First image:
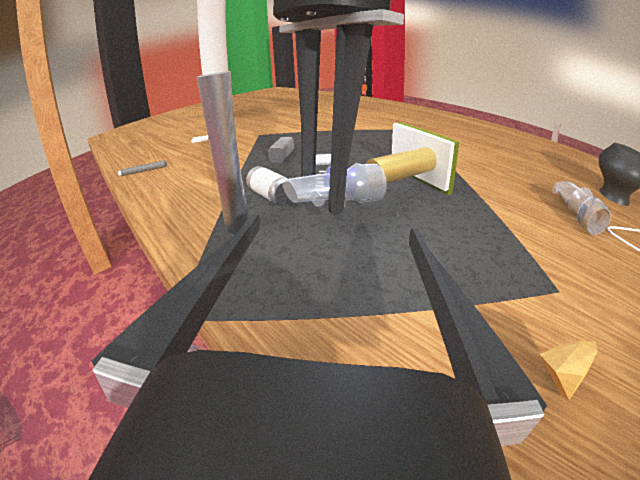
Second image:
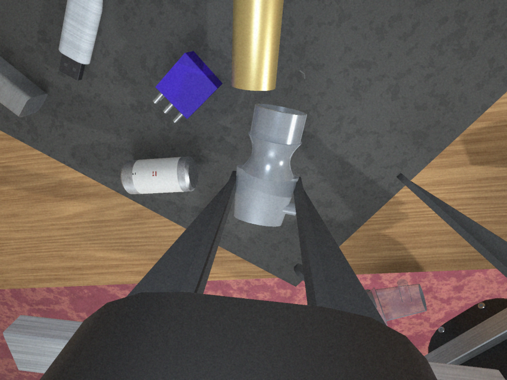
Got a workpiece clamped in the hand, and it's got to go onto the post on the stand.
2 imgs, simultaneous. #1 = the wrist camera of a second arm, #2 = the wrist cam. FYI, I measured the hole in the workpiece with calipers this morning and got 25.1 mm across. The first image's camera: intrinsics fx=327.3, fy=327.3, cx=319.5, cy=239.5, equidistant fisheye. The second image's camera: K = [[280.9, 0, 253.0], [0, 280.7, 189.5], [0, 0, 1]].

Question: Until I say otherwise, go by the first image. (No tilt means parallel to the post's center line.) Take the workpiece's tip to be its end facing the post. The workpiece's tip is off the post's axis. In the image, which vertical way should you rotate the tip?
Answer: Up
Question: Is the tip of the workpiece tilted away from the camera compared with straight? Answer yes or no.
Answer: no
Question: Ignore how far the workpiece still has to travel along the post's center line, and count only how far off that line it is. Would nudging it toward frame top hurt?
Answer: No
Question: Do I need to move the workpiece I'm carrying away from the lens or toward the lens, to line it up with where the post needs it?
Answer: I need to move it away from the lens.
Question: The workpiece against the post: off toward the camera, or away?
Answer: toward the camera
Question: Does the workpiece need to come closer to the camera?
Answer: No.
